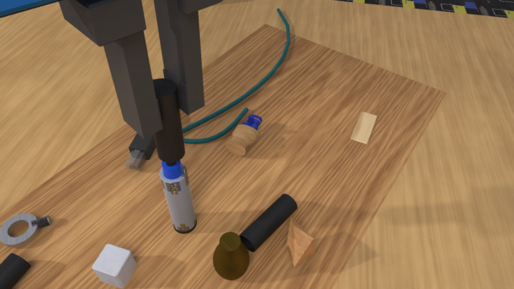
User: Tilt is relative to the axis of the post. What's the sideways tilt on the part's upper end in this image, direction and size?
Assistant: Right, 2.1°
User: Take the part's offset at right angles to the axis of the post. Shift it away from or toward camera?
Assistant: Away
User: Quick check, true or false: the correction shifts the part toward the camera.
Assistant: False
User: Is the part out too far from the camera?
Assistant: No
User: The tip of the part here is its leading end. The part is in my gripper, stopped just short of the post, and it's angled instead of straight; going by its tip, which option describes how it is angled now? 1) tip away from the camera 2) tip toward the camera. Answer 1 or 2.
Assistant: 2
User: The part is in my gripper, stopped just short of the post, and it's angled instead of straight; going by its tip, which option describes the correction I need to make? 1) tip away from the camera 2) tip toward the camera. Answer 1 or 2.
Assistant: 1
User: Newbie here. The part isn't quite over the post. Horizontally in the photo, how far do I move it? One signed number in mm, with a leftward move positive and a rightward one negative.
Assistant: +2 mm
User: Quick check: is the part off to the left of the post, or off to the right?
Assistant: It's off to the right.
